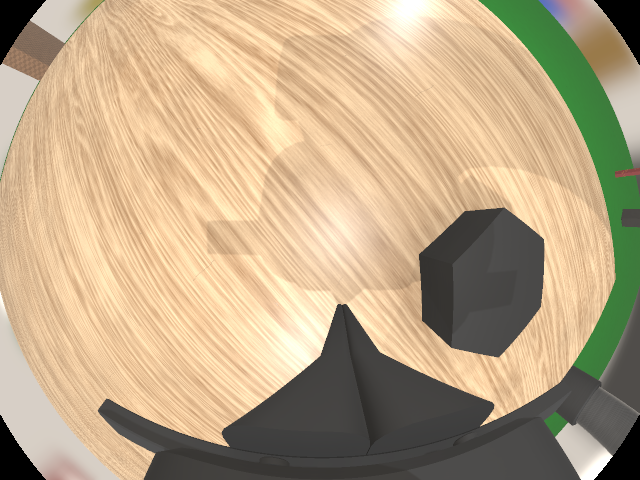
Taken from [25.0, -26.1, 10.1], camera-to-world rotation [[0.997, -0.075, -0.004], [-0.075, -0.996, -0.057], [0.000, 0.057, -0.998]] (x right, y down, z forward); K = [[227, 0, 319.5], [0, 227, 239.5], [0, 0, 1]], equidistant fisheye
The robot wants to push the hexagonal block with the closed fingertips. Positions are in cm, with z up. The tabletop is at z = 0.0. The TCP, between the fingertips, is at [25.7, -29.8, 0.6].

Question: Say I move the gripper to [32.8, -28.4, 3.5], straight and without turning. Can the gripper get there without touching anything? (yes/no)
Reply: no

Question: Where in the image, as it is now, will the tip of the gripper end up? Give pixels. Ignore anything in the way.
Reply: [516, 273]
